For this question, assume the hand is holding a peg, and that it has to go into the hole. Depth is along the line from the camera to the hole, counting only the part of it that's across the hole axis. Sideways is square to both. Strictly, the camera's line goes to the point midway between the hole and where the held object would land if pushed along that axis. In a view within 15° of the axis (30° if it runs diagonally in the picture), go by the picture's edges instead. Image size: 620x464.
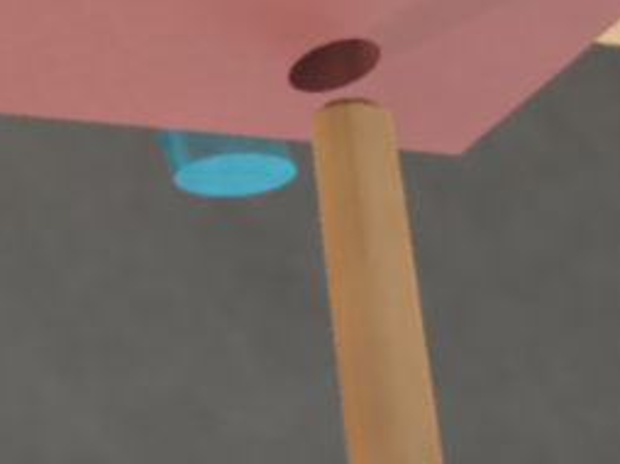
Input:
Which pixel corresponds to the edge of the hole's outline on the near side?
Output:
[324, 44]
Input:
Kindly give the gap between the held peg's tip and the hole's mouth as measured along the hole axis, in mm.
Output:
2.9
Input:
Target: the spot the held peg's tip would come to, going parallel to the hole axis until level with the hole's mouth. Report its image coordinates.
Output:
[332, 68]
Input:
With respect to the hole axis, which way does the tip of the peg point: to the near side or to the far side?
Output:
near side
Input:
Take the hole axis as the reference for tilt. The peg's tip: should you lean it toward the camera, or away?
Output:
away
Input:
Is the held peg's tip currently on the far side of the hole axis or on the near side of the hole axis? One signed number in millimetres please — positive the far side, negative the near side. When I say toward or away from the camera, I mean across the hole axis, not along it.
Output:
+0.2
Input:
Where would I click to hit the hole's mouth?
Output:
[334, 66]
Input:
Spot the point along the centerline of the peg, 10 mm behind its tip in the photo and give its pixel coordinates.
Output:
[369, 268]
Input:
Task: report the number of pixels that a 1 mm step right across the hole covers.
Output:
16.2
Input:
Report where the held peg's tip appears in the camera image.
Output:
[349, 107]
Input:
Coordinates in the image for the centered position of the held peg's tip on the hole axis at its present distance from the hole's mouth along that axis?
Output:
[351, 105]
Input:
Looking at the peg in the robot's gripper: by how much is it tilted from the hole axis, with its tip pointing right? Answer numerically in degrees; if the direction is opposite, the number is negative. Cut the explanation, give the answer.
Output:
+15
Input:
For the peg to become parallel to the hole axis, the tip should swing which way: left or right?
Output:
left
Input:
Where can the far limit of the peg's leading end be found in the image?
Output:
[353, 116]
